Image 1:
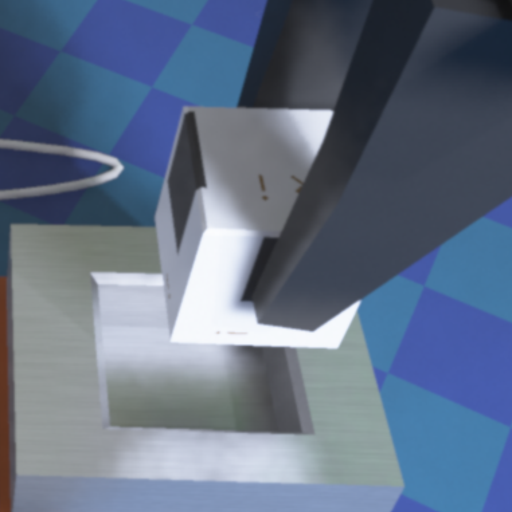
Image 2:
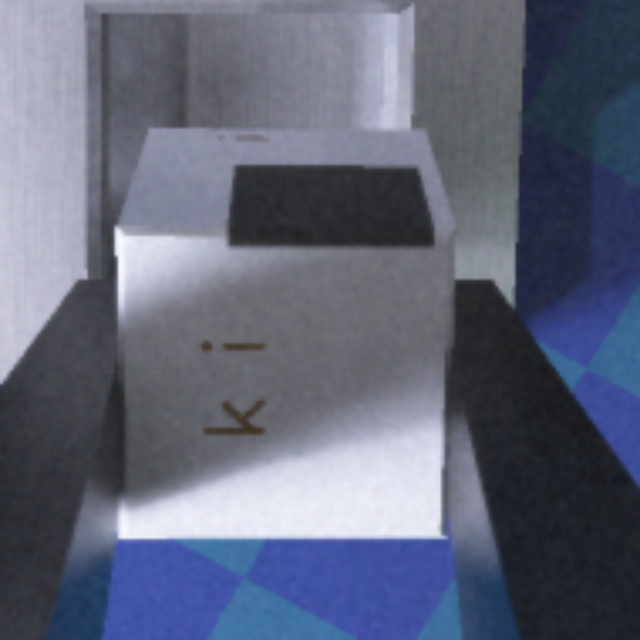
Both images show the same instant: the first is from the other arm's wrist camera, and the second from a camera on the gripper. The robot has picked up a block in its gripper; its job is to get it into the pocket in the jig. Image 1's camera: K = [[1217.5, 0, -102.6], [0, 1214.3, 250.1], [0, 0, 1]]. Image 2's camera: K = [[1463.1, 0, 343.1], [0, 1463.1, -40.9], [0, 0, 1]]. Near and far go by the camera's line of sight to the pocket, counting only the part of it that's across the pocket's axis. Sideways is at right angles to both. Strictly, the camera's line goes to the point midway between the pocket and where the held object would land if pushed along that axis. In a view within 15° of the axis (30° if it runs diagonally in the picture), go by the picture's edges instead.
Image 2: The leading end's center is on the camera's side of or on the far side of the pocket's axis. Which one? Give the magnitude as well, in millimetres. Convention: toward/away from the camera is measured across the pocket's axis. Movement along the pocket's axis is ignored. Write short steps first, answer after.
Image 2: leading end at (286, 257), pocket at (249, 161)
Image 1: leading end at (241, 282), pocket at (196, 349)
Let g be the gap along the axis, d the offset away from image 2's camera, and s the offset to the right in image 2
s ≈ 3.6 mm
In image 2 it looks 13.0 mm out along the axis: 0.28 g + 0.96 d - 0.03 s = 13.0
In image 1 it looks 17.3 mm out along the axis: 0.64 g + 0.32 d + 0.7 s = 17.3
Solving: g = 19.0 mm, d = 8.1 mm
Answer: far side, 8.1 mm
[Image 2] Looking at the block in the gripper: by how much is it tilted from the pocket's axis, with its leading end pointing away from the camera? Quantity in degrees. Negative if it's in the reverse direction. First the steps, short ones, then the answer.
Leading end at (286, 257)
30 mm back along its center line: (285, 358)
If it were straight, that would be at (299, 351)
The difference has a component of 4.8 px away from the camera
At about 8.44 px/mm, that's 4.8 / 8.44 = 0.6 mm
Its back end leans asin(0.6 / 30) = 1° that way, so its leading end points towards the camera
Answer: -1
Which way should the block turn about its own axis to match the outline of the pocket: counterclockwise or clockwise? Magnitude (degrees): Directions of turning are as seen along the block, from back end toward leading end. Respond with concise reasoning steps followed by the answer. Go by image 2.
Across its leading end, its midline runs from (157, 257) to (415, 258)
Matched to the pocket, that would run from (157, 257) to (415, 258)
So it's rolled about 0°
Answer: 0 degrees
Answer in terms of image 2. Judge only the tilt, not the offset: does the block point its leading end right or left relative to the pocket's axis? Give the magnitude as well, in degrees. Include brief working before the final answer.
Leading end at (286, 257)
30 mm back along its center line: (285, 358)
If it were straight, that would be at (299, 351)
The difference has a component of 14.2 px left
At about 8.95 px/mm, that's 14.2 / 8.95 = 1.6 mm
Its back end leans asin(1.6 / 30) = 3° that way, so its leading end points right
Answer: right, 3 degrees
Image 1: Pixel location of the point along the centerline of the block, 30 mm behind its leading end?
(273, 192)
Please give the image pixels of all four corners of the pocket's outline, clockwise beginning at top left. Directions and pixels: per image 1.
(98, 278), (273, 282), (304, 427), (111, 421)
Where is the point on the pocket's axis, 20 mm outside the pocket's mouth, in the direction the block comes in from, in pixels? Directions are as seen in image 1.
(210, 293)
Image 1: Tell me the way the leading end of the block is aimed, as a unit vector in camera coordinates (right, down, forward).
[0.00, 0.64, 0.77]
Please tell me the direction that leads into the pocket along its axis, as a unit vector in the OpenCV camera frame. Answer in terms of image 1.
[0.02, 0.68, 0.74]
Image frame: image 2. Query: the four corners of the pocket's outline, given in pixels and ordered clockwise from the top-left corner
(99, 15), (400, 16), (393, 300), (100, 304)
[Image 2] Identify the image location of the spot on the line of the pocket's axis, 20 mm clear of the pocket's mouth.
(253, 205)
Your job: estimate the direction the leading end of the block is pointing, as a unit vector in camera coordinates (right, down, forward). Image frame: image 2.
[-0.03, -0.17, 0.98]
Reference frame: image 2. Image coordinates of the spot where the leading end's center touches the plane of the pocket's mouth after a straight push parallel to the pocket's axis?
(280, 211)
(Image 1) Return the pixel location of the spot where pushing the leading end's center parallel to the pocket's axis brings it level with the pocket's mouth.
(226, 334)
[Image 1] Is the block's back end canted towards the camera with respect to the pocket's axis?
yes
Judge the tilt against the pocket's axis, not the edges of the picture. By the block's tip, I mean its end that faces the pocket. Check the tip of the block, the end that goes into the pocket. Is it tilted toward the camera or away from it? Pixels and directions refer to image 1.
Away from it
